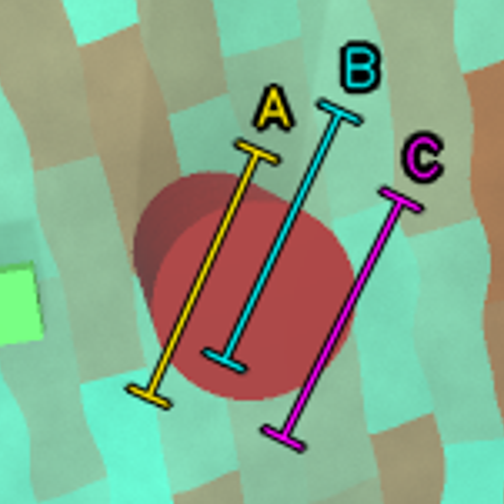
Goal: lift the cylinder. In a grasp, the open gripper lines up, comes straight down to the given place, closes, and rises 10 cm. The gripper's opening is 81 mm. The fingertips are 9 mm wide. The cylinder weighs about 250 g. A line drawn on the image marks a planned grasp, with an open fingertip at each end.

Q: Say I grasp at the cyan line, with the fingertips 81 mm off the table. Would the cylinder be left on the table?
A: Yes.
